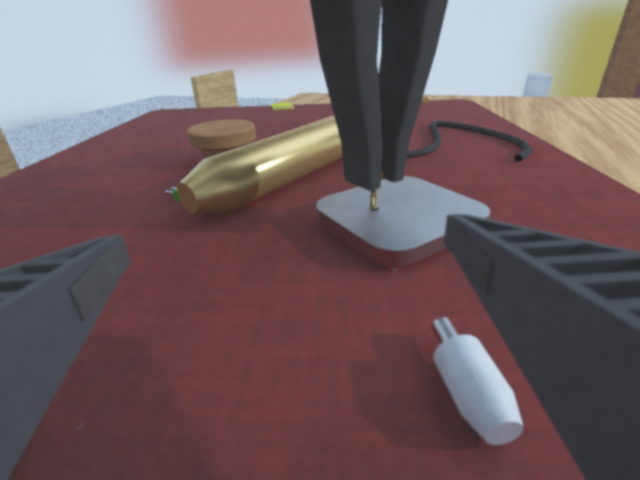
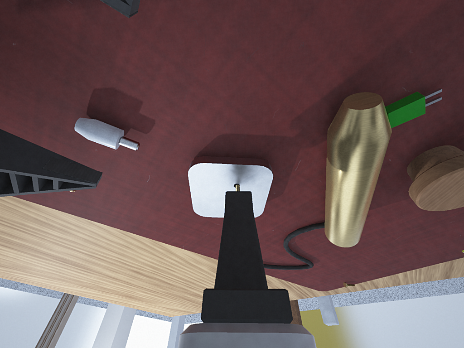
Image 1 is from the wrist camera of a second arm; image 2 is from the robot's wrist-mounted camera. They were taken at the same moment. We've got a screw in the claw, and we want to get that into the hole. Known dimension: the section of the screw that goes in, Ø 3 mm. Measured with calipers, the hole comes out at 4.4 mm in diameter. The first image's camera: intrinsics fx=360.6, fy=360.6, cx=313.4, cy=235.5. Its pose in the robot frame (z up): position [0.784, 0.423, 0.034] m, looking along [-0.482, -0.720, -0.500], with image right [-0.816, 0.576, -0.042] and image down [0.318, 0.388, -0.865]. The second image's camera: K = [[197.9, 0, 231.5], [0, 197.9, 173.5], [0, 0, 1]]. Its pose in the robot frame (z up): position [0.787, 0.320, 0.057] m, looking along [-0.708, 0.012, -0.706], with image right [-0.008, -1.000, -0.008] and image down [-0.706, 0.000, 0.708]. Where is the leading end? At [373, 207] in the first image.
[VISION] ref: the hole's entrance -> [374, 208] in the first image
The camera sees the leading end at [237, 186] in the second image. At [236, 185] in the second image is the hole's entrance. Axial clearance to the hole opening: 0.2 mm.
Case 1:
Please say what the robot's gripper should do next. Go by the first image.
It's lined up and straight, so push it straight in.
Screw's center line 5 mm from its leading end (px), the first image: [373, 197]
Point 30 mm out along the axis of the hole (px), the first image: [377, 141]
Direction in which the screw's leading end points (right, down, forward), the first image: [0.04, 0.86, 0.50]
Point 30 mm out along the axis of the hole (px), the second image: [237, 222]
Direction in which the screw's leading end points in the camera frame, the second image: [0.01, -0.71, 0.71]
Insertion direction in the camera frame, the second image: [0.01, -0.71, 0.71]
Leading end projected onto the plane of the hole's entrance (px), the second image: [237, 185]
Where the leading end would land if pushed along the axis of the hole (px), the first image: [373, 208]
